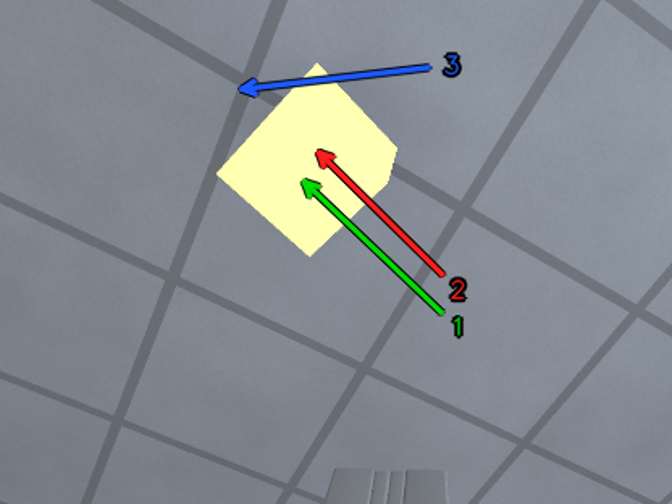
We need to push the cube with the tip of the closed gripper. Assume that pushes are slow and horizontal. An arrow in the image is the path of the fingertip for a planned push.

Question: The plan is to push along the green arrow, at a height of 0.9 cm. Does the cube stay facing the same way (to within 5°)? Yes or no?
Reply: No
